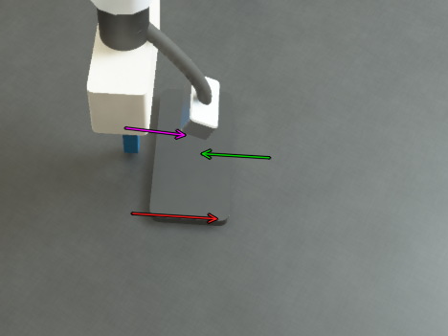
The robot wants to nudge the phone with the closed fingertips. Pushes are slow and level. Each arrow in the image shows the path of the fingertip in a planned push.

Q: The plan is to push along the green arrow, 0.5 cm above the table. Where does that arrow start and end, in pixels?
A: From (269, 157) to (202, 153)

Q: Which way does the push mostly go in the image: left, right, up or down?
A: left

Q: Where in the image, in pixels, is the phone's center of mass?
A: (193, 153)

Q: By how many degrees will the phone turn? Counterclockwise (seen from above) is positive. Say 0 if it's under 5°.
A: 0
